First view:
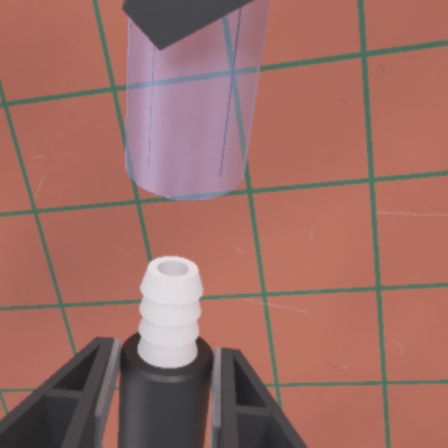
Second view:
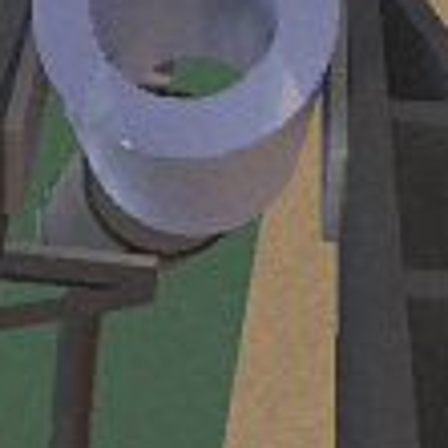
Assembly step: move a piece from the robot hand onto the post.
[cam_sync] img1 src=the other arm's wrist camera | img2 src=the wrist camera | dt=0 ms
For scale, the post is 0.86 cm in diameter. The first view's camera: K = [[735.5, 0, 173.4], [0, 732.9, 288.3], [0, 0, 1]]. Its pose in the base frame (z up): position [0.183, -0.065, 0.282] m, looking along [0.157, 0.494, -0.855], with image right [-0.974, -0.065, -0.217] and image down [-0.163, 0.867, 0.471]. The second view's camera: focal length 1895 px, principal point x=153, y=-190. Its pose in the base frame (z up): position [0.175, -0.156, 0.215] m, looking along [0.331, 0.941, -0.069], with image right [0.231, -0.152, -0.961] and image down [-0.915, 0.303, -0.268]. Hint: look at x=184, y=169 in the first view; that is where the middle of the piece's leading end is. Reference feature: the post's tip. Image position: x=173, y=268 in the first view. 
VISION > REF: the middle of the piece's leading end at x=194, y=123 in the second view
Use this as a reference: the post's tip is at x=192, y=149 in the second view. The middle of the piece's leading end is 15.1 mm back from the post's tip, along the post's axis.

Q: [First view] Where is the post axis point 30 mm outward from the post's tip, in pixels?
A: x=189, y=38
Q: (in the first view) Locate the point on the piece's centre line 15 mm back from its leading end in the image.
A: x=194, y=49
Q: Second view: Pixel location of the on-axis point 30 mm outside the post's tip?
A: x=272, y=77
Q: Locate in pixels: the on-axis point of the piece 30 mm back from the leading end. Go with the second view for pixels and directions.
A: x=187, y=32
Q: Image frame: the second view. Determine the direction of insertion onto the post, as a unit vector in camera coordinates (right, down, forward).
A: [-0.14, 0.31, 0.94]
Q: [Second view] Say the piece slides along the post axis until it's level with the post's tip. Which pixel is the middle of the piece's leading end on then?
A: x=162, y=154
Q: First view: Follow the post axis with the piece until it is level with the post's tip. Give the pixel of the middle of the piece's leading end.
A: x=176, y=276
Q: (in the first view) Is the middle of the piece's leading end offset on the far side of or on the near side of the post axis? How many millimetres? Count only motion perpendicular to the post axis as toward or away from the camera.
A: Near side, 2.2 mm
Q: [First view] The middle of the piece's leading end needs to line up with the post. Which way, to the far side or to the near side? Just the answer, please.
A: Far side
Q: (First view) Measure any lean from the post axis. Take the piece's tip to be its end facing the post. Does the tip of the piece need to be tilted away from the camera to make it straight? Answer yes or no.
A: no
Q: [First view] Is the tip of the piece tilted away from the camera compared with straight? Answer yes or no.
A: yes
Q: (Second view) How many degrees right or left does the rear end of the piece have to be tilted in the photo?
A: 10° right.
